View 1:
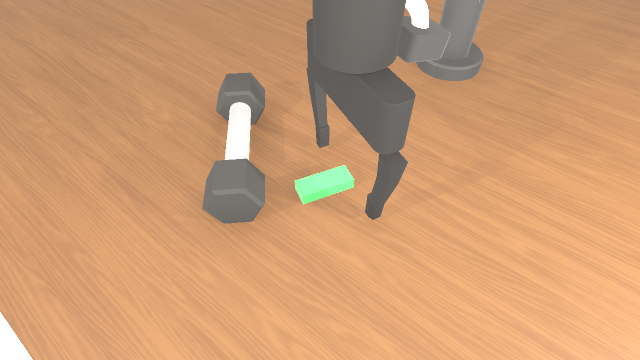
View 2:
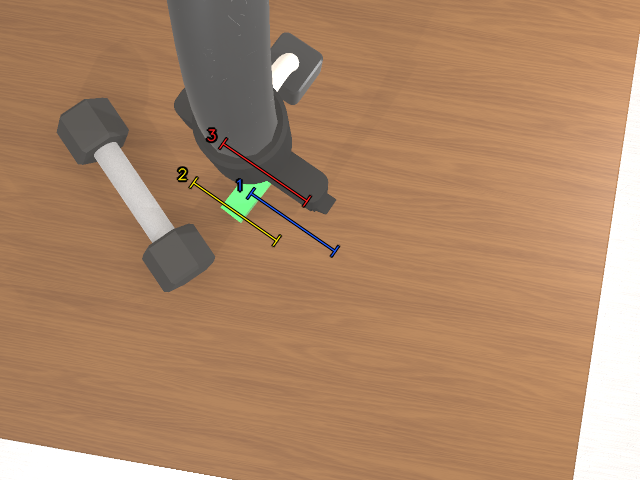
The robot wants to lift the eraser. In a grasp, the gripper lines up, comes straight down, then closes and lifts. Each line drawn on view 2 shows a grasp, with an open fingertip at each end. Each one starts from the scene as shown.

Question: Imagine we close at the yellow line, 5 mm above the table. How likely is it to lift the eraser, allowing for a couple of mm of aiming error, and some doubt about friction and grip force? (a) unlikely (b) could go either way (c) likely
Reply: c

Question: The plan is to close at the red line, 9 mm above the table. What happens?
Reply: It's held firmly, and lifts cleanly.
